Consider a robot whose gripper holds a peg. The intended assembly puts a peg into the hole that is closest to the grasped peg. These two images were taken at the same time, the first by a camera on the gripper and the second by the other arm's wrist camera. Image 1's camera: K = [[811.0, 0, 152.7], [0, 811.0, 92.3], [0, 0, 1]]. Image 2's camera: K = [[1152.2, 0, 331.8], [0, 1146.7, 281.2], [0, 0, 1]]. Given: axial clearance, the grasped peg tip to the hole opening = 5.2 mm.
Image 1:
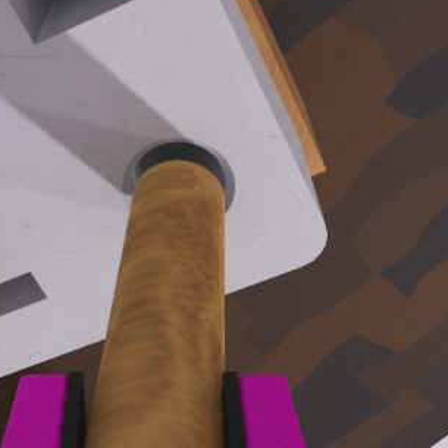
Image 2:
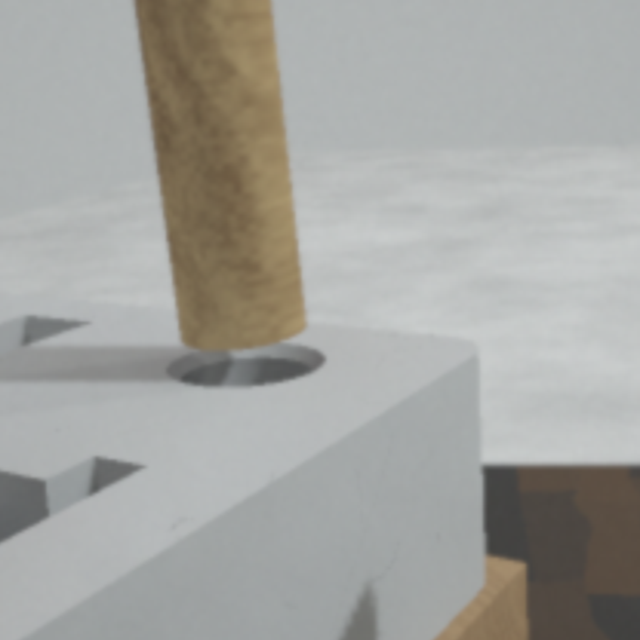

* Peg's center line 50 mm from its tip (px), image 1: (162, 373)
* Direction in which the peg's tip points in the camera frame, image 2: [0.10, 0.97, 0.24]
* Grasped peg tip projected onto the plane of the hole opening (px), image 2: (246, 363)
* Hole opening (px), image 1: (178, 187)
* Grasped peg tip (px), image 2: (244, 331)
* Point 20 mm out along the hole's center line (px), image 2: (237, 236)
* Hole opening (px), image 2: (246, 363)
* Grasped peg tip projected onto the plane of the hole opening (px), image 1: (178, 187)
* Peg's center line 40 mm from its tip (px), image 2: (211, 69)
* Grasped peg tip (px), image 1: (178, 200)
